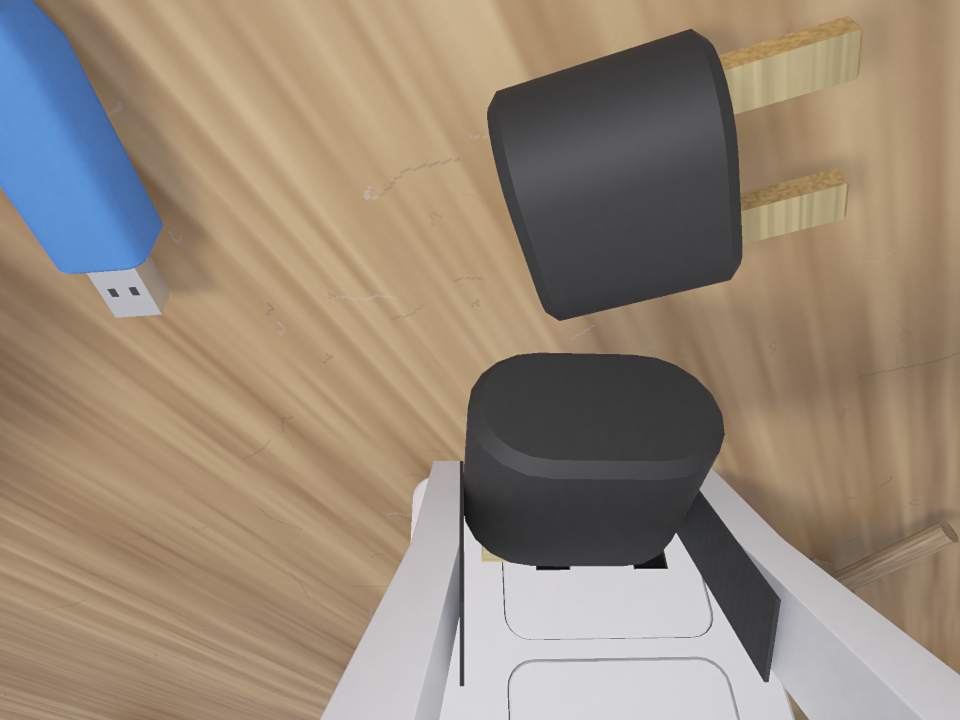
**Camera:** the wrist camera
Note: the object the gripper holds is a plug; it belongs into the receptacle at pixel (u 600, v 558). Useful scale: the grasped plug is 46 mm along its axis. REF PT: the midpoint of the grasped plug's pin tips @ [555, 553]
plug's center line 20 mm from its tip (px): [571, 498]
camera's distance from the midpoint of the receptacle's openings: 16.2 cm
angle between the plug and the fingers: 58 degrees
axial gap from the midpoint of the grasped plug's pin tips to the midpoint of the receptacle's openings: 23.4 mm
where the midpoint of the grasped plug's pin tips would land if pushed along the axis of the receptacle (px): [545, 604]
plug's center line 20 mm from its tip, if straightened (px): [566, 498]
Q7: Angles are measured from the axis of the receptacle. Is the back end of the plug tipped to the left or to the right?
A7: right
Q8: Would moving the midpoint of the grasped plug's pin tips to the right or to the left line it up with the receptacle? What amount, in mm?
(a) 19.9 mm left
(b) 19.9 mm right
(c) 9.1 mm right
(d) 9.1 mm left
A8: c
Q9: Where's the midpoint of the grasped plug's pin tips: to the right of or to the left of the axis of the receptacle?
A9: left
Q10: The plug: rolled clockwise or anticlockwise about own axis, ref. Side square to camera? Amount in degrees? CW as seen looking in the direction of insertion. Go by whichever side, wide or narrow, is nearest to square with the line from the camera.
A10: 20 degrees anticlockwise
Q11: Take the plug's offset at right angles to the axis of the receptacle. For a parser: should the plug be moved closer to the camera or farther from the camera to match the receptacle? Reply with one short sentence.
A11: It should be moved farther from the camera.
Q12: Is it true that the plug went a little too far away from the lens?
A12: No
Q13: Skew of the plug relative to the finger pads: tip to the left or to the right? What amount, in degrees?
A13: 2 degrees left
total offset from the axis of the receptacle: 17.0 mm
